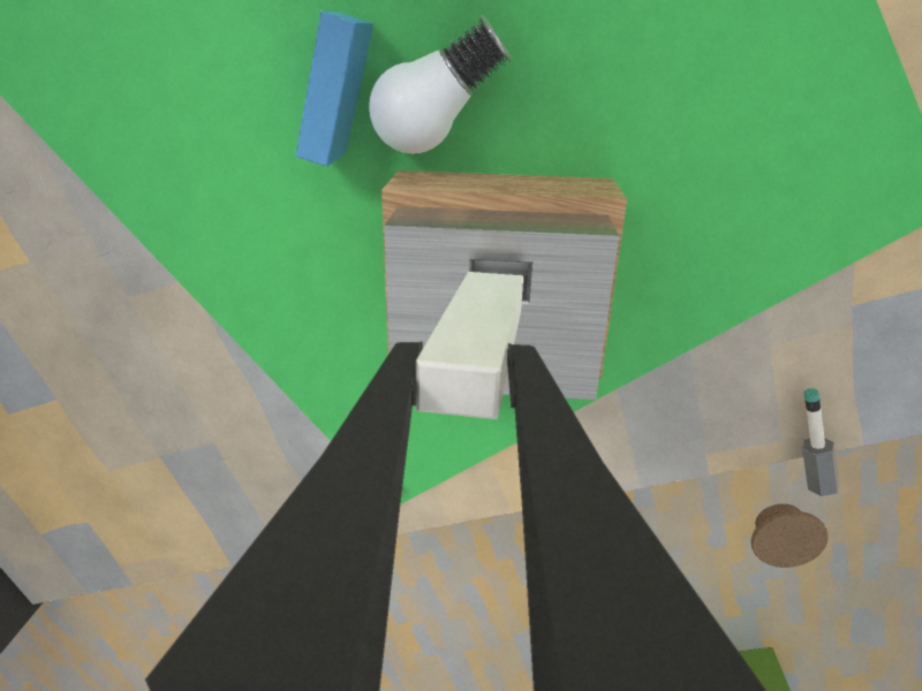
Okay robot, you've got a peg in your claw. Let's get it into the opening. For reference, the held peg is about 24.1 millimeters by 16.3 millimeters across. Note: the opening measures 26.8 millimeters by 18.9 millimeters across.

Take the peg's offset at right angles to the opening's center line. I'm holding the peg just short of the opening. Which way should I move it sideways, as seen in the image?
Right.
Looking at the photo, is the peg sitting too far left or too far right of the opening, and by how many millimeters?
Too far left, 1.9 mm
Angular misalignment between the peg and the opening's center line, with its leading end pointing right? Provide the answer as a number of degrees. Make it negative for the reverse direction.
5
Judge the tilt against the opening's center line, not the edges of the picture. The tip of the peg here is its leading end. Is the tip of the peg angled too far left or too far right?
Too far right
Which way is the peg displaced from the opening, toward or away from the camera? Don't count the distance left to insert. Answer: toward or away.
toward
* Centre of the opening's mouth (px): (499, 281)
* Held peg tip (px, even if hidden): (495, 290)
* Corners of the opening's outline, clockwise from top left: (471, 260), (530, 263), (527, 302), (470, 299)
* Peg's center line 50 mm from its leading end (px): (480, 328)
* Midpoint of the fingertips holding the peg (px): (464, 348)
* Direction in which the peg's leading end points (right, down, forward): [0.16, -0.36, 0.92]
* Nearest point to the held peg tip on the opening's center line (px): (499, 293)
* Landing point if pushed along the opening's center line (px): (496, 279)
